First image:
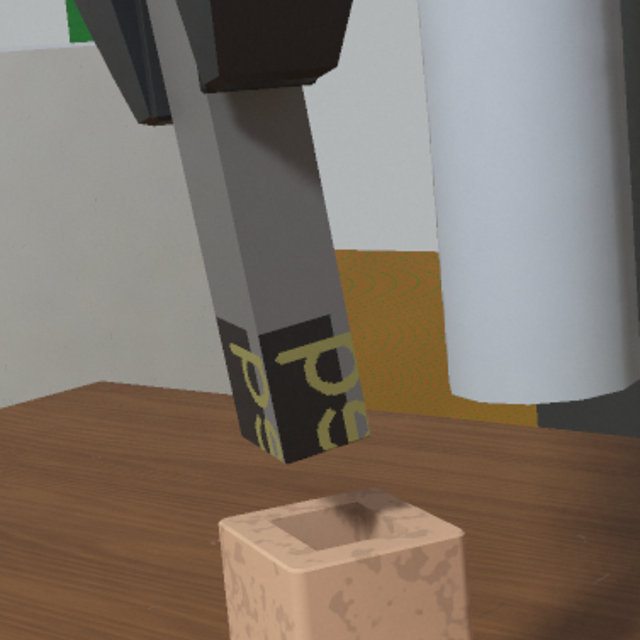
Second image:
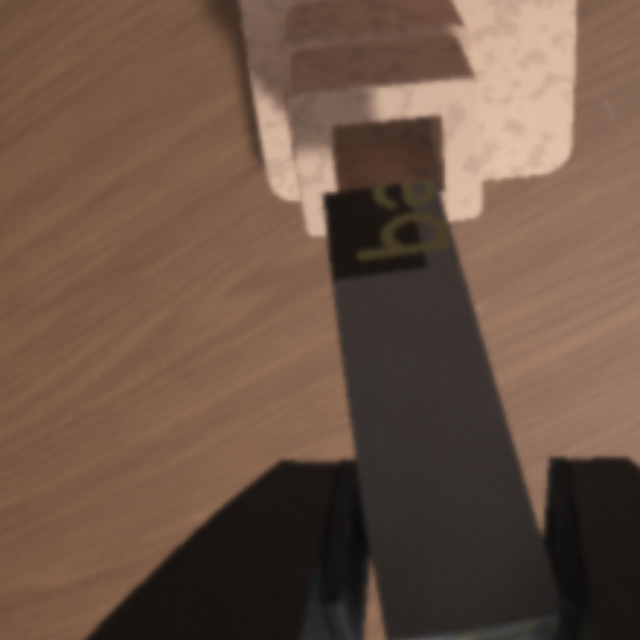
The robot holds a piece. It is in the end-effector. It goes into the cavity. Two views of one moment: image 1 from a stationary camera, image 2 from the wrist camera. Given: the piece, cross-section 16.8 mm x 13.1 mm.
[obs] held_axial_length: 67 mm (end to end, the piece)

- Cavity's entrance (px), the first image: (337, 525)
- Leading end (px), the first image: (305, 438)
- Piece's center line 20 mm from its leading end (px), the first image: (277, 303)
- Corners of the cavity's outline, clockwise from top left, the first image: (267, 520), (356, 501), (411, 530), (316, 551)
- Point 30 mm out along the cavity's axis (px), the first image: (319, 318)
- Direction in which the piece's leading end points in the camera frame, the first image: [0.18, 0.95, 0.27]
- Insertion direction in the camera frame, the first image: [0.08, 0.98, 0.18]
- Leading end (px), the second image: (381, 218)
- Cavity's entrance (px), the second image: (388, 160)
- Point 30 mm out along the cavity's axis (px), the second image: (407, 268)
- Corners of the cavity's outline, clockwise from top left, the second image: (328, 126), (442, 114), (446, 191), (338, 204)
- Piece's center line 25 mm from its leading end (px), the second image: (406, 342)
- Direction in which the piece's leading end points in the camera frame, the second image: [-0.22, -0.67, 0.71]
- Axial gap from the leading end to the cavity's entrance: 0.0129 m
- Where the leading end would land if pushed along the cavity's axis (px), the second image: (376, 176)
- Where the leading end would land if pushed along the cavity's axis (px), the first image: (313, 525)

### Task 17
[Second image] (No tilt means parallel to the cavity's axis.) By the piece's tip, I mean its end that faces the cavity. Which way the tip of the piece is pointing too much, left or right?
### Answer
It points too much to the left.

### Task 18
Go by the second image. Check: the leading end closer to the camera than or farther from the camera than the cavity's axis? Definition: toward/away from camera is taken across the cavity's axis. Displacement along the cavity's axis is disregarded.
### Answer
Farther

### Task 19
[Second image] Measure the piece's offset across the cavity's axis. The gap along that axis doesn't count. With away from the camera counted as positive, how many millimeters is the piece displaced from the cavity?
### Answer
2.7 mm

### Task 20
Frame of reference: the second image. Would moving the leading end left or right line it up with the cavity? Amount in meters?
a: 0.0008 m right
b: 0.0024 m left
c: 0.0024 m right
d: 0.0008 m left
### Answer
c

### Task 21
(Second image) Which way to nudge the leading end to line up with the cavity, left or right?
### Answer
Right

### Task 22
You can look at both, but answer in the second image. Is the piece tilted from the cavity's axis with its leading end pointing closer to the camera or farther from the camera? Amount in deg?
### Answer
8° closer

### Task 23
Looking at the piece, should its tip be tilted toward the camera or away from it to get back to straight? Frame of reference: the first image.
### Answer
toward

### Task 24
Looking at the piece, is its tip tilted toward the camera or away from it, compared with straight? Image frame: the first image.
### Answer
away
